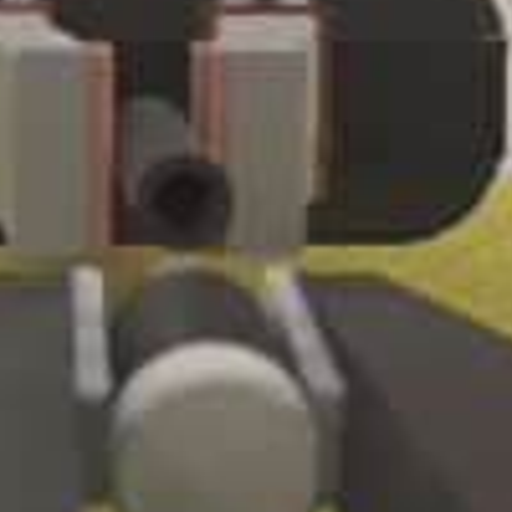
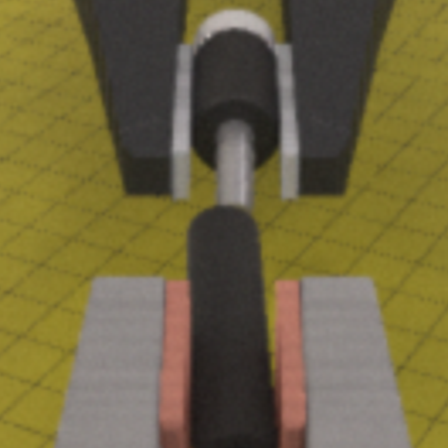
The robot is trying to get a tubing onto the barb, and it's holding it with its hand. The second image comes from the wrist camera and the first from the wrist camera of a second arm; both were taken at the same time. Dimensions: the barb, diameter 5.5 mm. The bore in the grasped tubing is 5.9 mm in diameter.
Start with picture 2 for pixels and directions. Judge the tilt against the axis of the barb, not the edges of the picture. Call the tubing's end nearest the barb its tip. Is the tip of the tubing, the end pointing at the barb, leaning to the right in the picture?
No
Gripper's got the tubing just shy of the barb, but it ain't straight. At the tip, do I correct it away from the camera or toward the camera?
Away
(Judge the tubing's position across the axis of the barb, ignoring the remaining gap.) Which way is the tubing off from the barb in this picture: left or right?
left
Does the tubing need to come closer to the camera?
No.
